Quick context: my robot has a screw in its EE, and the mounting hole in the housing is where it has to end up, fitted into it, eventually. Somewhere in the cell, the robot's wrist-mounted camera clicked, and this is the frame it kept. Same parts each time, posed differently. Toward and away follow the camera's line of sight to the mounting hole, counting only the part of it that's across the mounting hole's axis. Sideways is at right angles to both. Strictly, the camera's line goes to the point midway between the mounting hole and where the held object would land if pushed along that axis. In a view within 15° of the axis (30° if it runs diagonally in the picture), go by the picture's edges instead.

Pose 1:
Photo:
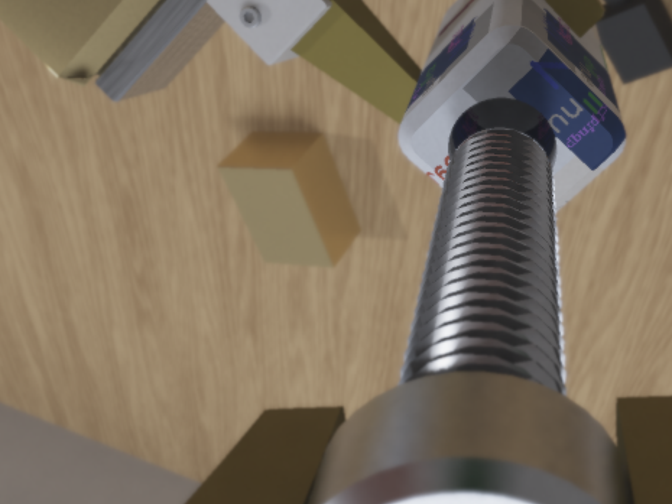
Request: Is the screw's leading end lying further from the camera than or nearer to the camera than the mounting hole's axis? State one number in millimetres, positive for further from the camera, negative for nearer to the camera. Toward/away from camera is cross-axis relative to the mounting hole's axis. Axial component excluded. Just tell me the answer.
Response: 0
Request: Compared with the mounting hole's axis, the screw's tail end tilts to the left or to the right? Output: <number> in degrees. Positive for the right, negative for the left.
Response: 0

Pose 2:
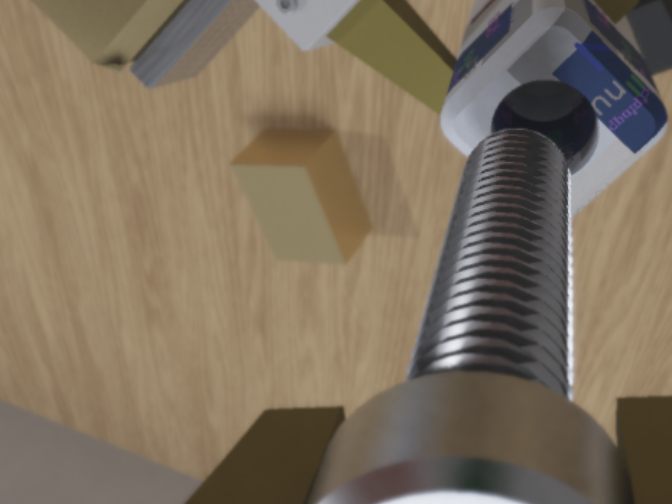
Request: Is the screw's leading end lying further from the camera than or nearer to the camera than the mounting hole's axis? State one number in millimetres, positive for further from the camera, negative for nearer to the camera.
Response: 3
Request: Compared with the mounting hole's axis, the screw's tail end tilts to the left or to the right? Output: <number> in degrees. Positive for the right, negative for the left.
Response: -2

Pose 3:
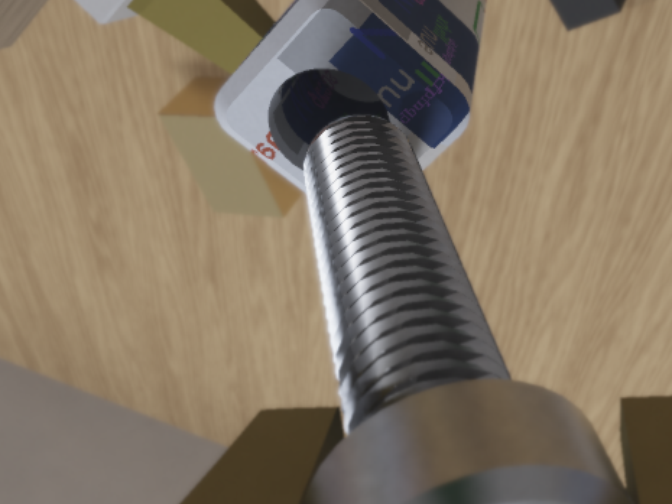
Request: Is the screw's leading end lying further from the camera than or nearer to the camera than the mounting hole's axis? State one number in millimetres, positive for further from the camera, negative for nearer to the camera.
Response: 2
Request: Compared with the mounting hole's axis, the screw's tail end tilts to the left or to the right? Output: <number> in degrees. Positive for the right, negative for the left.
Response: 15

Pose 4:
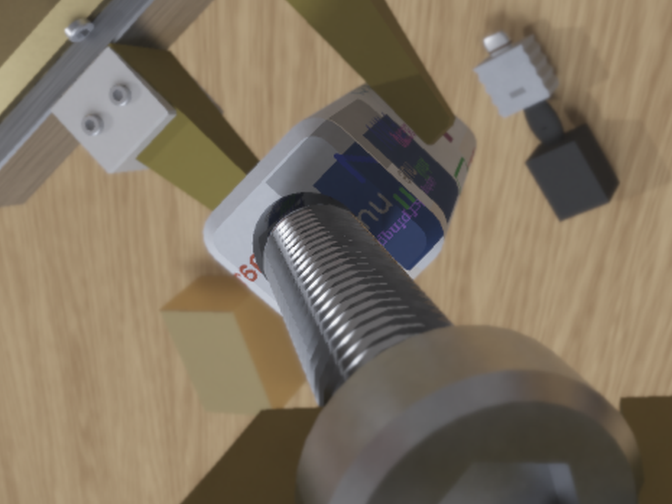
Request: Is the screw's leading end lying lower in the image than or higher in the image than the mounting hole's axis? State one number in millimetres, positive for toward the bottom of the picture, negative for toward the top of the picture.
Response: 0
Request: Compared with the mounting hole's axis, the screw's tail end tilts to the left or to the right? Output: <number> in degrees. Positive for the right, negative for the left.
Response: 23

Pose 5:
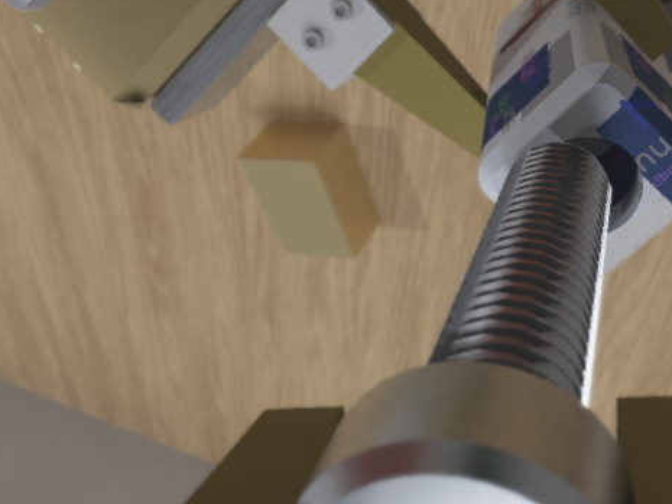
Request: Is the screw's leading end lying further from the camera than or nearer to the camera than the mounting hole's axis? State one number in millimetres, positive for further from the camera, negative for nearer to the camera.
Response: -2
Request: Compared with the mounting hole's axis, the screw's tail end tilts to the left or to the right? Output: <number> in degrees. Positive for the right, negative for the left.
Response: -7

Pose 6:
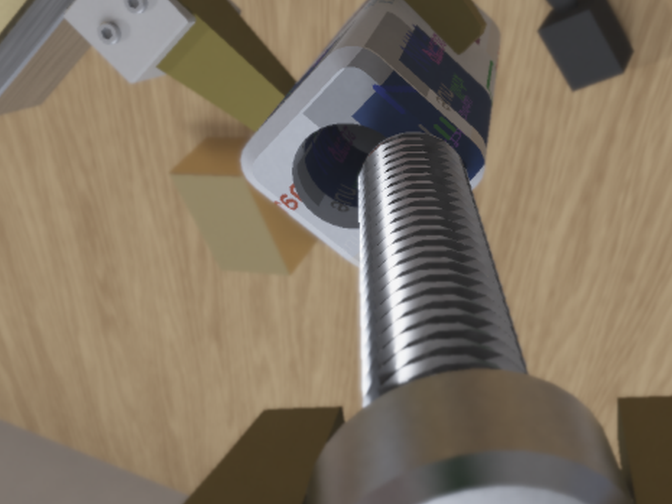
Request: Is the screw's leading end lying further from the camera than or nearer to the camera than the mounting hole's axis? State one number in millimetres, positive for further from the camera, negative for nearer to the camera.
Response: -4
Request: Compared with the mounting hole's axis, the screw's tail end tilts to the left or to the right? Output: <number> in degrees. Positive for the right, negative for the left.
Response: 10

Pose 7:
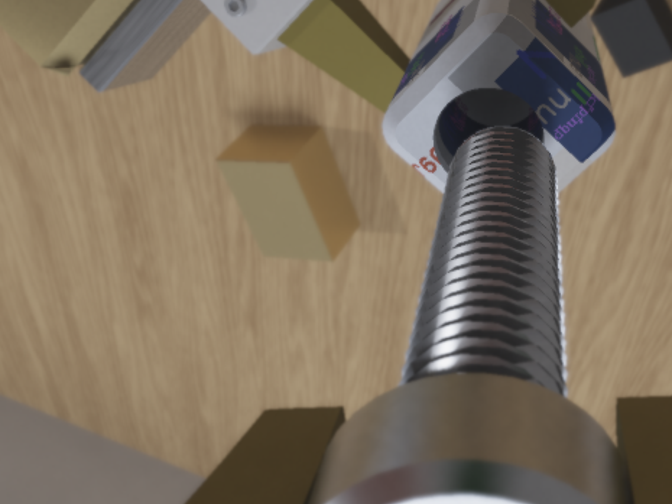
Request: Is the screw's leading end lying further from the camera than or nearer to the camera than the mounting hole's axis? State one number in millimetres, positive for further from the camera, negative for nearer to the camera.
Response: 2
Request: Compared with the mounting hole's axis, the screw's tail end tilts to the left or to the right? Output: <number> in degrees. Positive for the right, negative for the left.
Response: 0

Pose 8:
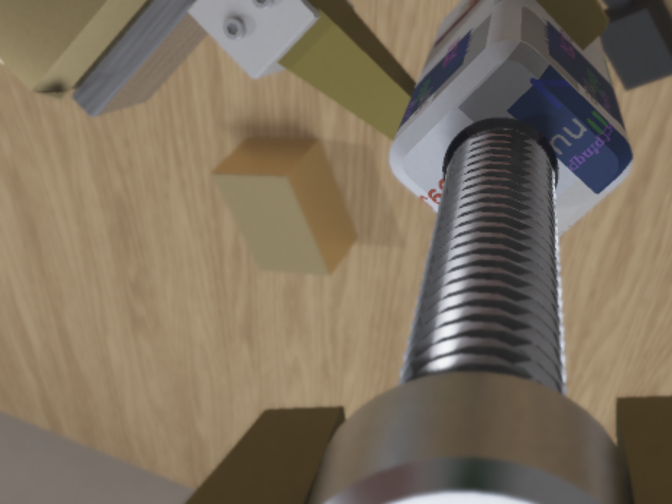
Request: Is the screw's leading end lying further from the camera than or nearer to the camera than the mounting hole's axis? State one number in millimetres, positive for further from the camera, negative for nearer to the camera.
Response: 0
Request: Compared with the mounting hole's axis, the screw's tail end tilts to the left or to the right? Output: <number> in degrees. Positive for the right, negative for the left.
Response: 0
